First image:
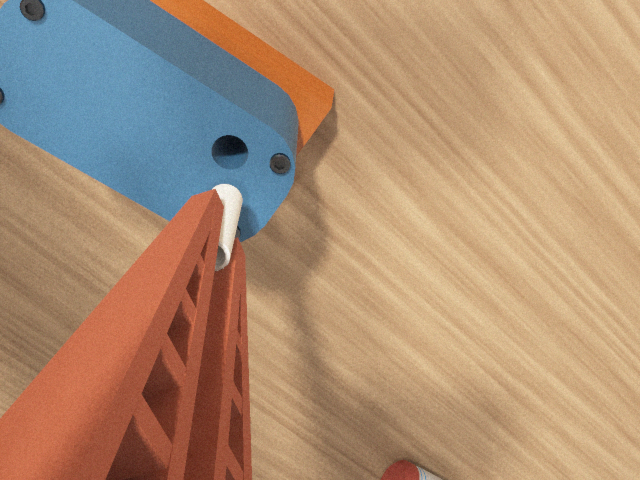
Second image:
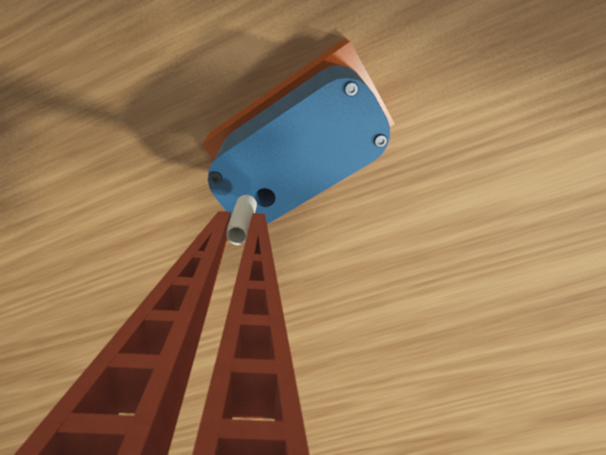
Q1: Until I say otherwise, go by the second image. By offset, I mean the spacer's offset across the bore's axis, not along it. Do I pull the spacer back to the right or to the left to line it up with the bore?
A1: right
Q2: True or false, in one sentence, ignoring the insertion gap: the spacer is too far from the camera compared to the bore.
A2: False, it is not too far from the camera.
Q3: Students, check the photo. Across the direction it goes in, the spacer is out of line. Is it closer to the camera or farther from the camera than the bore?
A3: Closer
